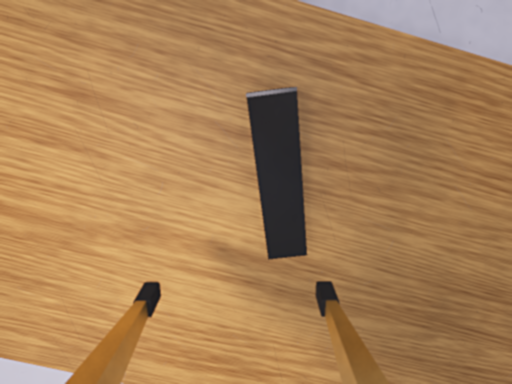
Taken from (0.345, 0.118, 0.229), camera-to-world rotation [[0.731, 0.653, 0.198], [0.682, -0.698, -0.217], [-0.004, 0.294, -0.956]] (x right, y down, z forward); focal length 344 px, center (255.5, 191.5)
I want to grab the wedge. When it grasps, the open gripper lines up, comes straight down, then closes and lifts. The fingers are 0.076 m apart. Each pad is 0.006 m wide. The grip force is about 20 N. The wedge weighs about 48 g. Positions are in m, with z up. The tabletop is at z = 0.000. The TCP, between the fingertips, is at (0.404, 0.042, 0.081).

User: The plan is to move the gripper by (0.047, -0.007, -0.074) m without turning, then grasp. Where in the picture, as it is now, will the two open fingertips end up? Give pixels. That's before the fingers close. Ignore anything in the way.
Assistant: (232, 276) and (336, 276)

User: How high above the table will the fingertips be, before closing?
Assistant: 0.007 m

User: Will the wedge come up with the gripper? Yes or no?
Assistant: No

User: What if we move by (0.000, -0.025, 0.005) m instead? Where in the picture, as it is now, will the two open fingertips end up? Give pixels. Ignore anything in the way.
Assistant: (127, 326) and (281, 325)

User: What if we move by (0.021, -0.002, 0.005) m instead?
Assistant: (189, 322) and (343, 322)

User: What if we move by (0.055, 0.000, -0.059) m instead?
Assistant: (246, 288) and (357, 288)

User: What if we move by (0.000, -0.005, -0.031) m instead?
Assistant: (169, 264) and (300, 264)

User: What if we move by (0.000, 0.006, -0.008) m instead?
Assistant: (172, 273) and (321, 272)

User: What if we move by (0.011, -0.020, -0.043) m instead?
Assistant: (172, 282) and (293, 281)

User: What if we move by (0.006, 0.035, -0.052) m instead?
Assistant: (225, 211) and (348, 210)
